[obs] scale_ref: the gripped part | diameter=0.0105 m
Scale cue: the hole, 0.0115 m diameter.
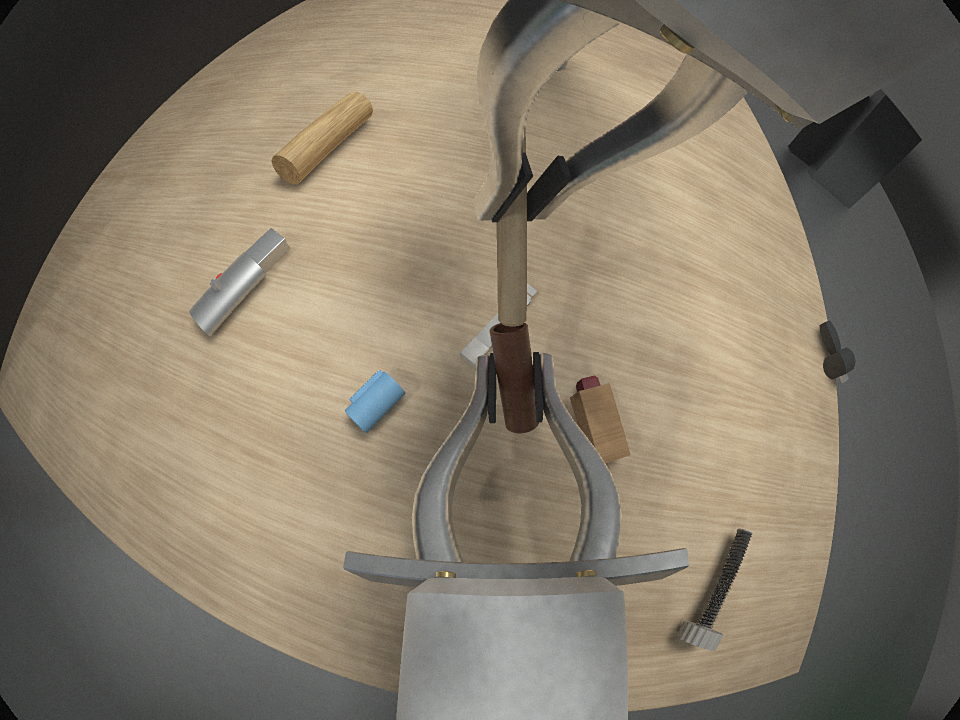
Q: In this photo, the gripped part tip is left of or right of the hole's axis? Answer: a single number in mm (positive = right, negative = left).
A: +1.6

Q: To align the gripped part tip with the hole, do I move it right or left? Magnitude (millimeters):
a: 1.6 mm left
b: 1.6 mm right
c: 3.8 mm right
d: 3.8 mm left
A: a

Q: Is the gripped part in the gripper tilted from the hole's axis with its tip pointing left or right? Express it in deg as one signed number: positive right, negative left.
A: -8

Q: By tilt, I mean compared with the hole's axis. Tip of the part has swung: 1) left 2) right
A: 1
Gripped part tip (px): [512, 322]
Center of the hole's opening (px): [508, 327]
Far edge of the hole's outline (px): [507, 322]
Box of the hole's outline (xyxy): [493, 321, 523, 332]
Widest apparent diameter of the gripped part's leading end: 21 px
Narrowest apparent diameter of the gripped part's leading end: 7 px
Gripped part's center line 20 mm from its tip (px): [512, 269]
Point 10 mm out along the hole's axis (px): [504, 301]
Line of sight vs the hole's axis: 71 degrees
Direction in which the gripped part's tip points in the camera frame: [0.03, 0.91, 0.41]
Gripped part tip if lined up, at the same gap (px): [507, 320]
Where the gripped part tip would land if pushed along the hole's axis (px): [513, 329]
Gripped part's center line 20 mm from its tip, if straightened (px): [504, 269]
